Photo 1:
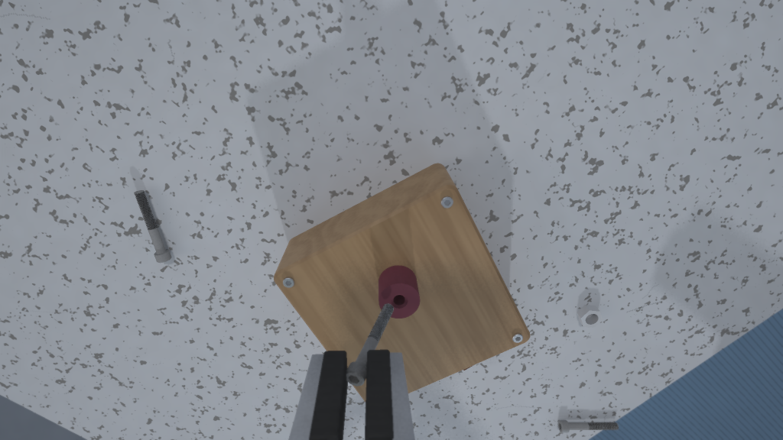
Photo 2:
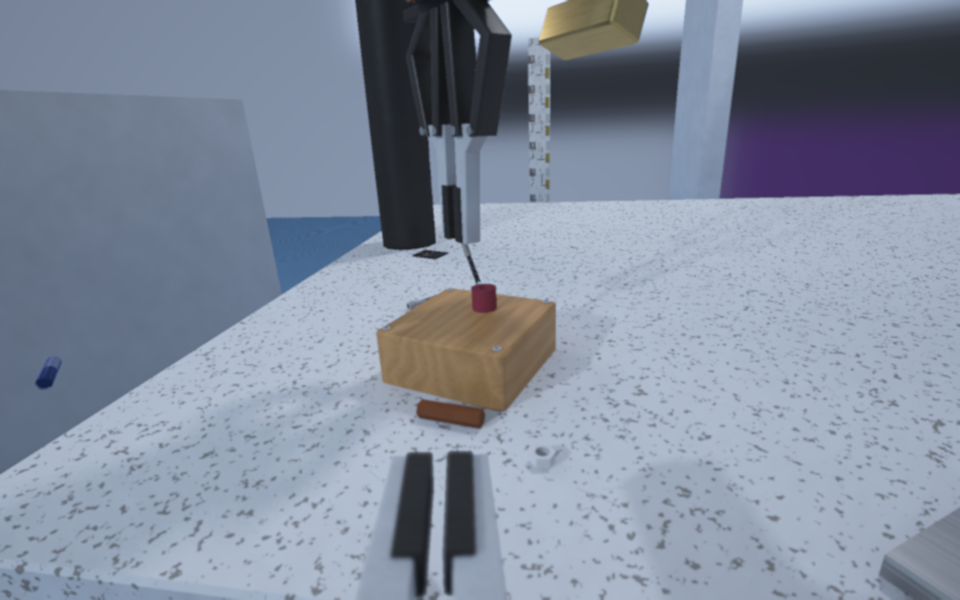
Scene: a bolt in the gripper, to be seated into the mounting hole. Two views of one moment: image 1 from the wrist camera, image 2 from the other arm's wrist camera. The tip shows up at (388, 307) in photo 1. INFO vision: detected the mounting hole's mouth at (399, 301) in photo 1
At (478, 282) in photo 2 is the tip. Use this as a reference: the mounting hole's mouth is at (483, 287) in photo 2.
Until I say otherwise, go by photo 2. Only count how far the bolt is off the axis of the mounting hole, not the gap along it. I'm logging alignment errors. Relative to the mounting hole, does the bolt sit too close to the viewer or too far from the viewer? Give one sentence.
It sits too far from the viewer.

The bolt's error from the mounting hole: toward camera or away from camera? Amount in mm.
Away from camera, 2.6 mm.

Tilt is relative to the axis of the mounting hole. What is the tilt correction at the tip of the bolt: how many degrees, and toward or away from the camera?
13° away from the camera

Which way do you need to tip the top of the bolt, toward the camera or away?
toward
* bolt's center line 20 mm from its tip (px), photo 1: (369, 348)
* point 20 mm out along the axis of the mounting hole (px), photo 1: (402, 336)
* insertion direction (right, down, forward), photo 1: [-0.03, -0.38, 0.92]
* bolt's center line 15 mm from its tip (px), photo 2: (469, 258)
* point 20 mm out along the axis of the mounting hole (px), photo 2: (482, 254)
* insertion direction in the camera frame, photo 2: [0.05, 0.94, 0.35]
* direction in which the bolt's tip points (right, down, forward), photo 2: [0.34, 0.93, 0.12]
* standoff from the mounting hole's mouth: 2.2 mm
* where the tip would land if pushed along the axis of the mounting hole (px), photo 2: (478, 286)
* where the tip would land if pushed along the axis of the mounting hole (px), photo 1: (388, 304)
